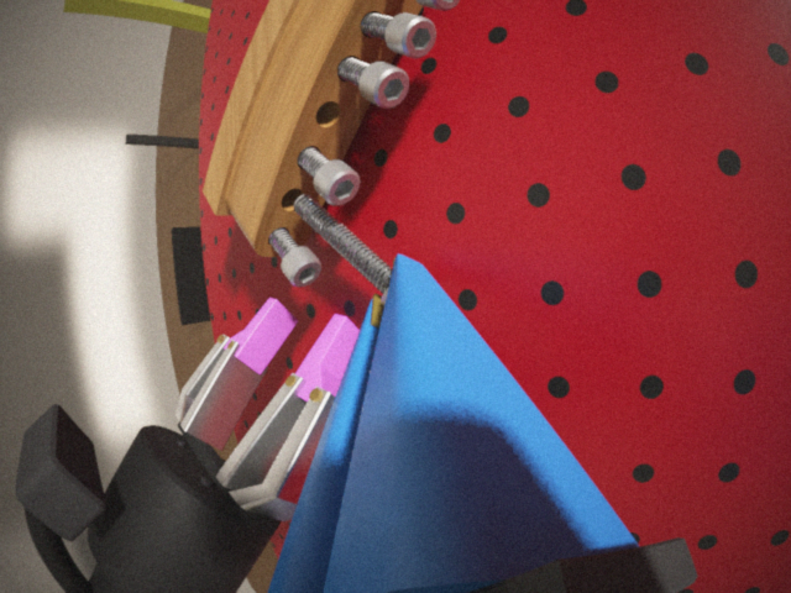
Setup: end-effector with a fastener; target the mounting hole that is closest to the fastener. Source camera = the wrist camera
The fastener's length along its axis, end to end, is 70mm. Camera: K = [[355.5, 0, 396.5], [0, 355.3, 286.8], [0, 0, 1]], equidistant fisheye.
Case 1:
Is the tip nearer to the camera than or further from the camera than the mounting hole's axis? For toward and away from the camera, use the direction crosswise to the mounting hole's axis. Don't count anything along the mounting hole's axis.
Further
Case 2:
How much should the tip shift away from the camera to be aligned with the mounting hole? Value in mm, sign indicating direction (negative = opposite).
-2.9
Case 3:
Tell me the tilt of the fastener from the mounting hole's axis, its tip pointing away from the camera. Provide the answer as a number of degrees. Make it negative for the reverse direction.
-7.0
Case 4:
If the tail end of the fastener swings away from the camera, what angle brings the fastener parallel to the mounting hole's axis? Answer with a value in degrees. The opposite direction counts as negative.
-7.0
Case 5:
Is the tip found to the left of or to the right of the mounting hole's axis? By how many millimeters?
2.0 mm right
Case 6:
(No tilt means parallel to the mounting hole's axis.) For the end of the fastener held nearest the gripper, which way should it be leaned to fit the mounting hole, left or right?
left
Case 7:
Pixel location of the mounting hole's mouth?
(292, 199)
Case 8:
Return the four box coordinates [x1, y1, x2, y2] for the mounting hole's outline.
[281, 188, 304, 210]
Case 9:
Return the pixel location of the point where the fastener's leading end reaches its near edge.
(297, 197)
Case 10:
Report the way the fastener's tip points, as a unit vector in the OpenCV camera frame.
[-0.70, -0.64, 0.32]
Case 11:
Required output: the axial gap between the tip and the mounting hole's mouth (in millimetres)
2.6
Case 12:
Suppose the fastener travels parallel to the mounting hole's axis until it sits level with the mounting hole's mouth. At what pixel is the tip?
(299, 200)
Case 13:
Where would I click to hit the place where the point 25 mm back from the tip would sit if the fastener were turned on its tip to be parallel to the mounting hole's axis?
(330, 234)
